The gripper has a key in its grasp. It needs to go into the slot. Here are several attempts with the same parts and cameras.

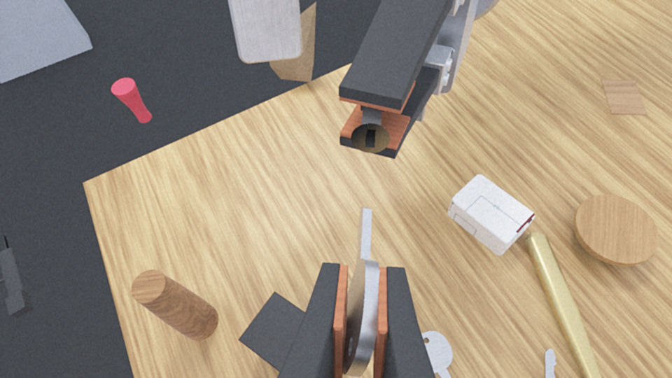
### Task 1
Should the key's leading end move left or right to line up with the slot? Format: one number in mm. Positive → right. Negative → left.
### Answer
0
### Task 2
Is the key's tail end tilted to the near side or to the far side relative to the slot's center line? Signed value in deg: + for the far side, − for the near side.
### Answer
-2
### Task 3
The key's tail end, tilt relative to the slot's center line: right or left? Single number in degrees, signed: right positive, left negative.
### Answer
1
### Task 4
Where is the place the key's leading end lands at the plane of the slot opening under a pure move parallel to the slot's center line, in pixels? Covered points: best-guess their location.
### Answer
(369, 146)

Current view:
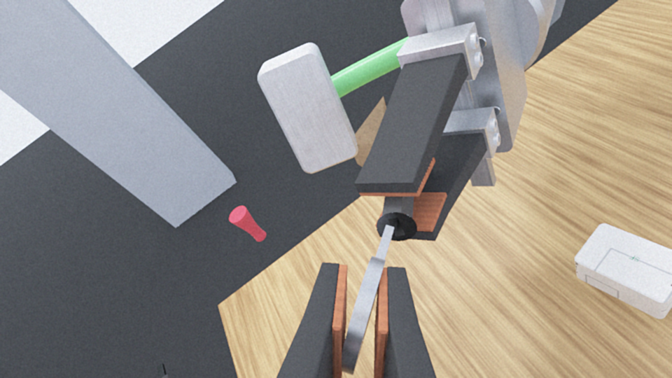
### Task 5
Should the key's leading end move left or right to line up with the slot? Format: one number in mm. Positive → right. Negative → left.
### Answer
2
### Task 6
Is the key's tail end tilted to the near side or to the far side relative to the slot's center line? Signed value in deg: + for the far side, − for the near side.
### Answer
-7
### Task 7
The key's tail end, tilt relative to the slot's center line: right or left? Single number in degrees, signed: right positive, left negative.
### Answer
-6
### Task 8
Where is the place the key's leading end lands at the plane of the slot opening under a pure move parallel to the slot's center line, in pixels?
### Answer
(391, 215)

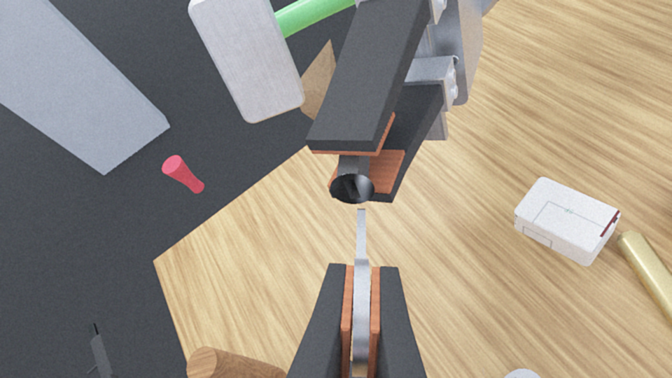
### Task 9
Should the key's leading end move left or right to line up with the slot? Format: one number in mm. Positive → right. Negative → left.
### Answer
-3
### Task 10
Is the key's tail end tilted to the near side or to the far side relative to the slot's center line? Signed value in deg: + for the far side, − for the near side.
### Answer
-2
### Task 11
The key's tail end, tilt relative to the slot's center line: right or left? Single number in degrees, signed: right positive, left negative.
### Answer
2
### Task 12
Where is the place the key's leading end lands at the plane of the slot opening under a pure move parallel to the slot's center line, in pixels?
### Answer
(361, 204)

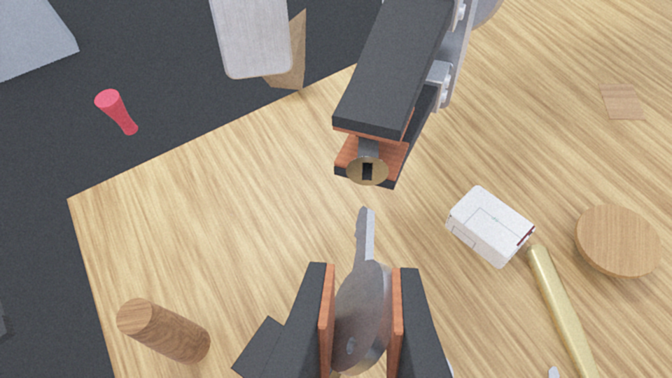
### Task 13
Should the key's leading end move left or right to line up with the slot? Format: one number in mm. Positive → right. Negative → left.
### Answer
0
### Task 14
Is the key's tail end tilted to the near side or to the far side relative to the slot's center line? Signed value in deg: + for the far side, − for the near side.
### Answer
-2
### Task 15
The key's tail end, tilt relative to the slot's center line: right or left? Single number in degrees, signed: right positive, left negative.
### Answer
0
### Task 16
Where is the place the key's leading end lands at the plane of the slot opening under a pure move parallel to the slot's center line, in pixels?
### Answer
(365, 180)

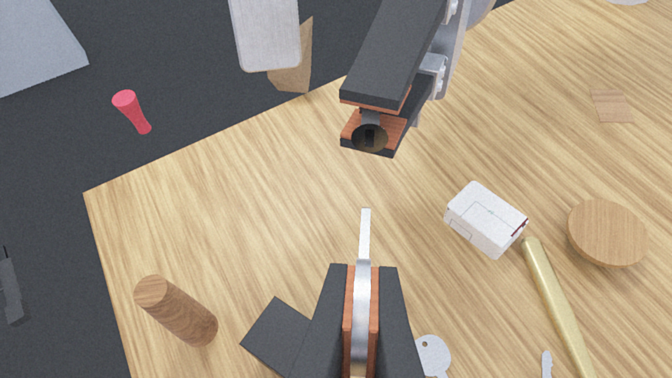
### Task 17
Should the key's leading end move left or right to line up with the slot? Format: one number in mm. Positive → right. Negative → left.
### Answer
0
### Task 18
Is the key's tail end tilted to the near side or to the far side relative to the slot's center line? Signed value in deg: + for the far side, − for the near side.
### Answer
0
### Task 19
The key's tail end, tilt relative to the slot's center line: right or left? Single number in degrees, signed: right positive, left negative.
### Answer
0
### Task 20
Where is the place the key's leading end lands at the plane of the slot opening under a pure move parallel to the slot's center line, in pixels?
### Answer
(369, 138)

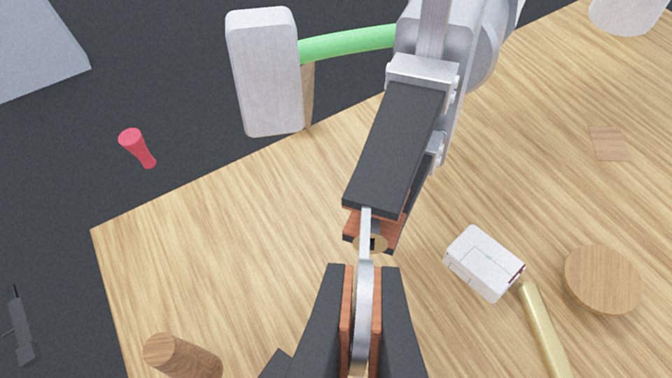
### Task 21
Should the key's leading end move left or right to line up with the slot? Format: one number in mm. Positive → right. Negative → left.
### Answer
2
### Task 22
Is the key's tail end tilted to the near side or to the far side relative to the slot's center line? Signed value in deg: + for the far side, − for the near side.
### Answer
-1
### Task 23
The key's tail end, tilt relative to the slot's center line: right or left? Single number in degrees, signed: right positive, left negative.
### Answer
0
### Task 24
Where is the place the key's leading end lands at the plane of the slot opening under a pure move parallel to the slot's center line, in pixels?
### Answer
(367, 184)

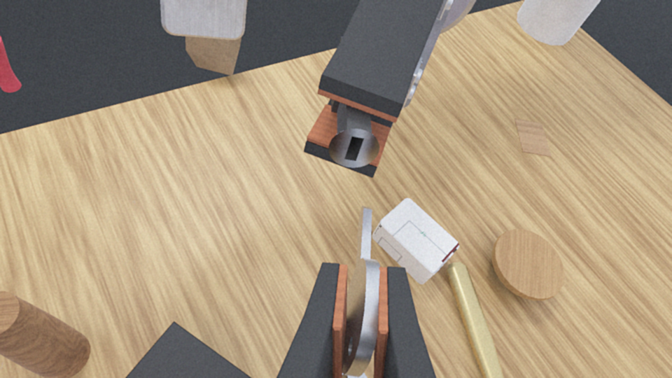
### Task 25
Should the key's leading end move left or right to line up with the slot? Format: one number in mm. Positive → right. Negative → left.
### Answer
-2
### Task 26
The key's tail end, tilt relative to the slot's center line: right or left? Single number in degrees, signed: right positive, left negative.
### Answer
-5
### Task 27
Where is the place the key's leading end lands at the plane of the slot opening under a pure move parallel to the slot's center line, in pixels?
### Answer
(365, 208)

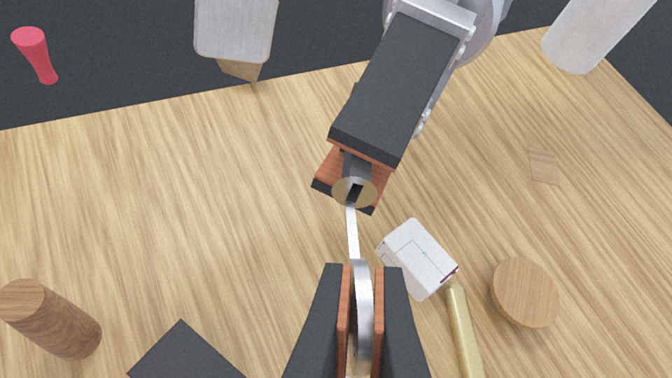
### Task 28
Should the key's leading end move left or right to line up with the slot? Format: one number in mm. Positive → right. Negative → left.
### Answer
1
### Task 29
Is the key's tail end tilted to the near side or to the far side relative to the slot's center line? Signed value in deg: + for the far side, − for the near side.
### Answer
1
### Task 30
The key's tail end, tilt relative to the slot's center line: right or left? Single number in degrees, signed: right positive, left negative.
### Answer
8
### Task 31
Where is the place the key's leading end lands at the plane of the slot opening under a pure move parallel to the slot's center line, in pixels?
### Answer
(348, 205)
